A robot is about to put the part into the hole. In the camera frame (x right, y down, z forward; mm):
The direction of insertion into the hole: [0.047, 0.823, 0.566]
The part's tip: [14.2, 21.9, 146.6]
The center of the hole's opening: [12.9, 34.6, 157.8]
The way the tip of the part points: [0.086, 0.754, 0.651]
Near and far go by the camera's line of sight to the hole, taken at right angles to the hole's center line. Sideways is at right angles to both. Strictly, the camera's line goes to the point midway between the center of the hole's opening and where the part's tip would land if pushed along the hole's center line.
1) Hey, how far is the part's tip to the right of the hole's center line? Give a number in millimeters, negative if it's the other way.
+2.2
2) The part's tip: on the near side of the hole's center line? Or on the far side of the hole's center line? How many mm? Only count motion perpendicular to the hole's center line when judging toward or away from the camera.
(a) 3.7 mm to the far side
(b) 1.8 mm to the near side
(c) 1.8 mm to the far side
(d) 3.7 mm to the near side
b
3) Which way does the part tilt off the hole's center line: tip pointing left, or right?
Right
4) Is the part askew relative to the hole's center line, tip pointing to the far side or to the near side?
Far side
